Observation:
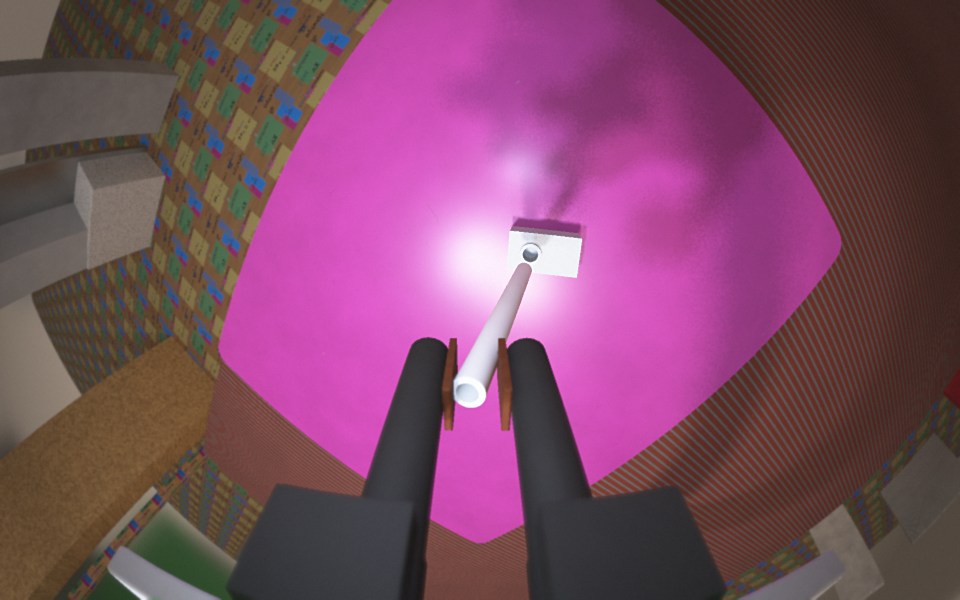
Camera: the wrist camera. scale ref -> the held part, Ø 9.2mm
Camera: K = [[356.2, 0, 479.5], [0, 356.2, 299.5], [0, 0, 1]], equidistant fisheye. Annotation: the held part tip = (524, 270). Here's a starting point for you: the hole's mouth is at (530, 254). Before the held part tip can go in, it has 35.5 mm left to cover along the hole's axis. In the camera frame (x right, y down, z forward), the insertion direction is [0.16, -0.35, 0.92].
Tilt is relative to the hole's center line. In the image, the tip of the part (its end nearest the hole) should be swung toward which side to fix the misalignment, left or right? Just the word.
left

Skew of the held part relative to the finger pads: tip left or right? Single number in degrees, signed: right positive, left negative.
13

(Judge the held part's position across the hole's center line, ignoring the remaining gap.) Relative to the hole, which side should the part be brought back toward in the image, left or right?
Right

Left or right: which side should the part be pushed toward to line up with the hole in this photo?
right

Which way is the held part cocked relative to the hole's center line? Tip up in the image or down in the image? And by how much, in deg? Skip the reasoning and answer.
down, 1°

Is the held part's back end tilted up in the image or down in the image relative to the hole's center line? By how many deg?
up, 1°

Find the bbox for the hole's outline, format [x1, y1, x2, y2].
[522, 247, 538, 262]

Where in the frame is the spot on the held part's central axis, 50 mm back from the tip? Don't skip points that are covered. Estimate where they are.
(511, 298)

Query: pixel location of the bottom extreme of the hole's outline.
(530, 262)

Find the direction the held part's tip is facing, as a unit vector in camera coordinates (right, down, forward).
[0.23, -0.33, 0.92]

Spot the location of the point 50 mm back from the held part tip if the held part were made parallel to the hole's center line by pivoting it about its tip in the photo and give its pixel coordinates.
(519, 301)

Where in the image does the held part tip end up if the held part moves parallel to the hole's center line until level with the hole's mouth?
(526, 255)

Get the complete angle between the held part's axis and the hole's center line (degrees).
4°
